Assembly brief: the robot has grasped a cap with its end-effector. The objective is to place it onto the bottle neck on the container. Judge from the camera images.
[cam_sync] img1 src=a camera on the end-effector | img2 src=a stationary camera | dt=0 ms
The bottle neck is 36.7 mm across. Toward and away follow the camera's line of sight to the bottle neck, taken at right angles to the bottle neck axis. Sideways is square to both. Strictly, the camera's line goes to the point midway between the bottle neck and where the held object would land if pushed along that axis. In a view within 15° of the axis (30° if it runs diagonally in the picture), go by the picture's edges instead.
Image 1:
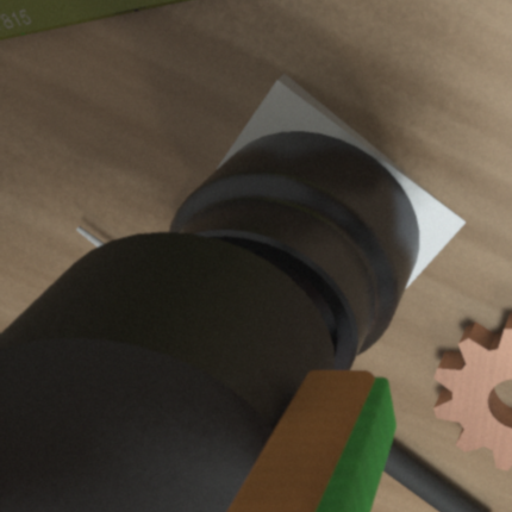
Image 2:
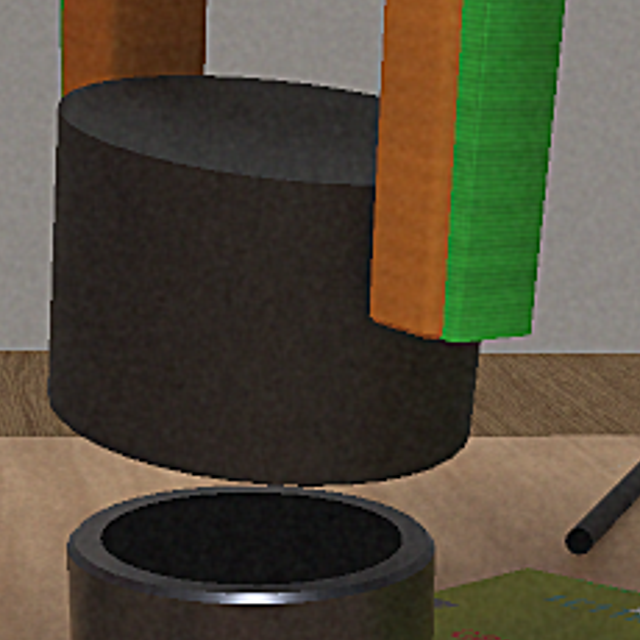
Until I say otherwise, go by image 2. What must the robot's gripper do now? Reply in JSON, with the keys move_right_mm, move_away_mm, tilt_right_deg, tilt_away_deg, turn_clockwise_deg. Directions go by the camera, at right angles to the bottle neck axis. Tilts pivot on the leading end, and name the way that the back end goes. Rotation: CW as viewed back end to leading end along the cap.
{"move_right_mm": -0.9, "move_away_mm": -4.3, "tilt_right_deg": -4, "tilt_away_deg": 4, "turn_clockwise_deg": 0}

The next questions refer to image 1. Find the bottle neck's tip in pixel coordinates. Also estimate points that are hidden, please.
[249, 326]

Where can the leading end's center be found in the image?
[197, 350]

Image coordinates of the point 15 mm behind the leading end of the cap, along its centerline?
[160, 410]

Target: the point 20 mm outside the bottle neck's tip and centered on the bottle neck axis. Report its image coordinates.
[198, 400]

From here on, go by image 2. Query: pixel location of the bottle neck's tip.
[252, 535]

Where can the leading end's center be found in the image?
[261, 411]

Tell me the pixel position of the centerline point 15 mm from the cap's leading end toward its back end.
[272, 264]

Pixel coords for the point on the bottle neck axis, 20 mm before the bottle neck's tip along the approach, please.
[251, 339]

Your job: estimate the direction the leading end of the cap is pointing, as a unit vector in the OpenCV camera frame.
[-0.13, 0.89, 0.44]

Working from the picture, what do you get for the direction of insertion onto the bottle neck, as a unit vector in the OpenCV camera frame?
[-0.04, 0.92, 0.39]

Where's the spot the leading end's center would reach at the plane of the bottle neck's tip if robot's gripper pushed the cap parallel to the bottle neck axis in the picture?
[262, 523]

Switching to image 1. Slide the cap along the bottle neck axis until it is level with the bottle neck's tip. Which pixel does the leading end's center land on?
[227, 310]

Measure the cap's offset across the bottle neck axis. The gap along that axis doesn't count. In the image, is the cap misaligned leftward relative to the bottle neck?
Yes

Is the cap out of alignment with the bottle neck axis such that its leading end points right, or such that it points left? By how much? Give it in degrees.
3 deg left
